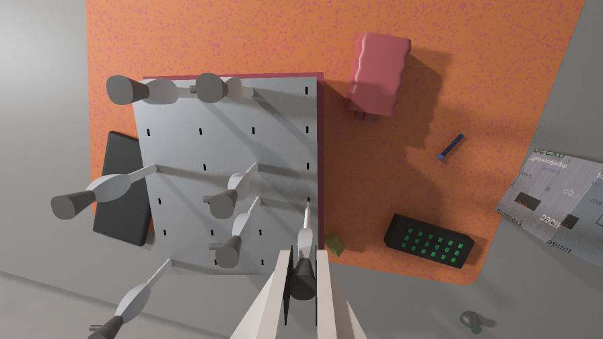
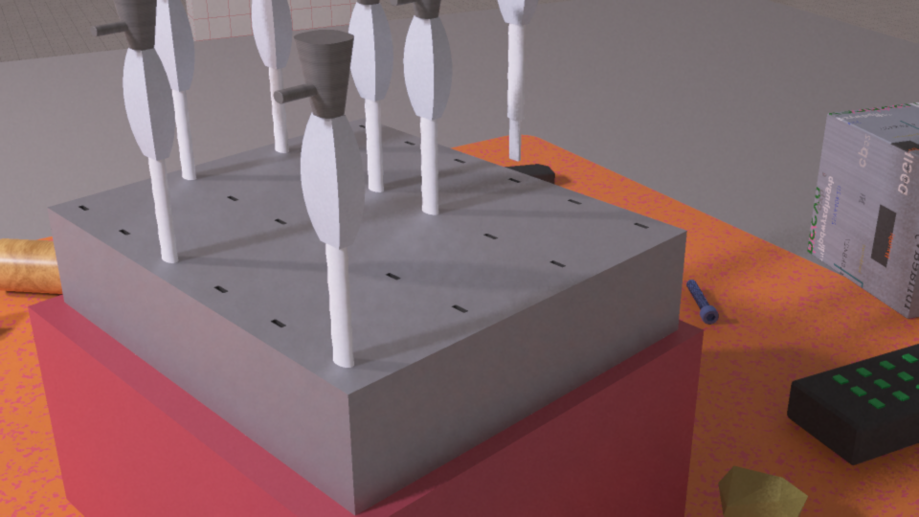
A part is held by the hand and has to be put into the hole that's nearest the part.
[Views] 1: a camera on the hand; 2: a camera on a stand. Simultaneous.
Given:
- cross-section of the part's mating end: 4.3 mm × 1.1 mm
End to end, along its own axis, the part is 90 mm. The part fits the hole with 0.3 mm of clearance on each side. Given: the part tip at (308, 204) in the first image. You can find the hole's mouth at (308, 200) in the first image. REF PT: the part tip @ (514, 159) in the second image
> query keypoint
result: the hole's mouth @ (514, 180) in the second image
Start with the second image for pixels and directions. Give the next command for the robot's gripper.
It's lined up and straight, so guide it straight in.
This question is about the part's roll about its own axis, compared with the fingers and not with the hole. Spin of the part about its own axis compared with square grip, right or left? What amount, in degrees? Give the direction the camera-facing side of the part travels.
Unclear from this view: somewhere between 9.0 degrees left and 27.0 degrees right. A closer look or another angle would help.
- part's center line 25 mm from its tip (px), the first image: (307, 218)
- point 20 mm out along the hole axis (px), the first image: (307, 211)
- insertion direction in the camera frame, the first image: [0.04, -0.25, 0.97]
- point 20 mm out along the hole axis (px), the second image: (515, 122)
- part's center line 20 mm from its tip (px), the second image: (515, 99)
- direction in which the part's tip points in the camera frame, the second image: [0.01, 0.90, 0.43]
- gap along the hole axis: 7 mm
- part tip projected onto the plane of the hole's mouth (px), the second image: (514, 180)
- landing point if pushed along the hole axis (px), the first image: (308, 200)
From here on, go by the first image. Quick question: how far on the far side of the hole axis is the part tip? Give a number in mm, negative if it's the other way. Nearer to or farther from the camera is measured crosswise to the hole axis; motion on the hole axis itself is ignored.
0
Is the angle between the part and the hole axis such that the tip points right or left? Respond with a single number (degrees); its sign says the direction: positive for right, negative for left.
0.0
